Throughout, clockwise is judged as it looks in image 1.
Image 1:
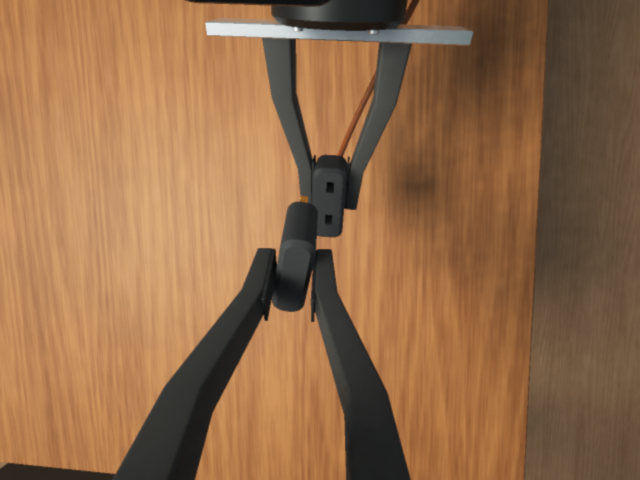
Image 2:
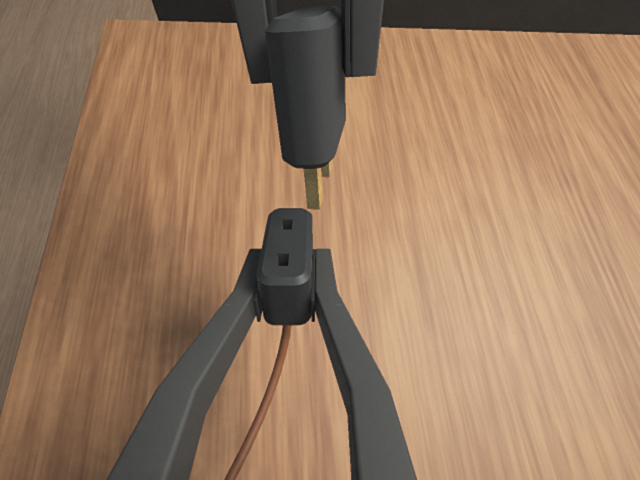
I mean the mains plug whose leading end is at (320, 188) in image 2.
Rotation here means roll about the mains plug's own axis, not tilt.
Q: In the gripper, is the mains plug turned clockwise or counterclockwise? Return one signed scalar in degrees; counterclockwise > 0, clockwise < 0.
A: -10
